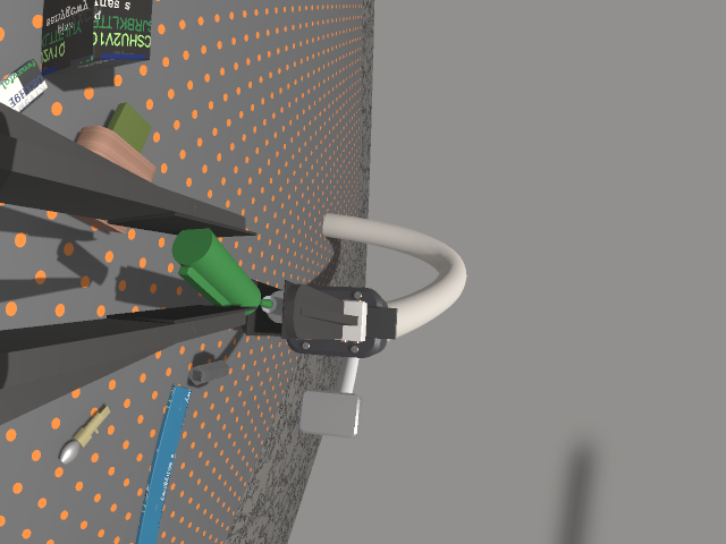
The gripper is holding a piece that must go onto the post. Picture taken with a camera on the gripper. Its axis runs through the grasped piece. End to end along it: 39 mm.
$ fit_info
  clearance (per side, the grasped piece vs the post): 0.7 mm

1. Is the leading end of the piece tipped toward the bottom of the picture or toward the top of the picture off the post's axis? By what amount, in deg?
down, 17°
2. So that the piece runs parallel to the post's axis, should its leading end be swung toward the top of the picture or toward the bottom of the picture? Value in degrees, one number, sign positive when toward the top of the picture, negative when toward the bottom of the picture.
+17
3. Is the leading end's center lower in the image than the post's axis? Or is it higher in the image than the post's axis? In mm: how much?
lower, 0.3 mm
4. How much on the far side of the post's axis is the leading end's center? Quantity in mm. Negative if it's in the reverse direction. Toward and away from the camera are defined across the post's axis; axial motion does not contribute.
+1.5
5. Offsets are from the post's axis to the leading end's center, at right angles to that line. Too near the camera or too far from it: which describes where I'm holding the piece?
Too far from it.
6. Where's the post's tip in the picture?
(260, 302)
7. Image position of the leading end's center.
(244, 299)
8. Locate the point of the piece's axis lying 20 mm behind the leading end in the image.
(220, 274)
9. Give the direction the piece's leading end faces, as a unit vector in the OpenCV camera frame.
[0.12, 0.43, 0.89]
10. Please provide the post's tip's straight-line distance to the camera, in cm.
14.3 cm
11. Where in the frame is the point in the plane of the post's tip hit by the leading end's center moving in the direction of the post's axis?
(256, 302)
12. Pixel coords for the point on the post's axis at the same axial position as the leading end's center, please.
(248, 299)
